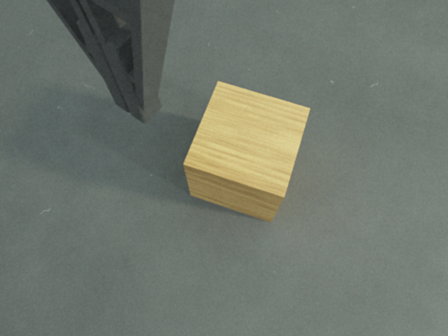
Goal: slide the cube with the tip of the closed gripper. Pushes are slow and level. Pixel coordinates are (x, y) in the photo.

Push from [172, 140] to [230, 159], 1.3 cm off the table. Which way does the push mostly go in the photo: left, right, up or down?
right

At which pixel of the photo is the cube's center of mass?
[245, 155]

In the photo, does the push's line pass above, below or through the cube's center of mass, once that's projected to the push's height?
Through it

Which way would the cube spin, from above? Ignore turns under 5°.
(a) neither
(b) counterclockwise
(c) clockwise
a
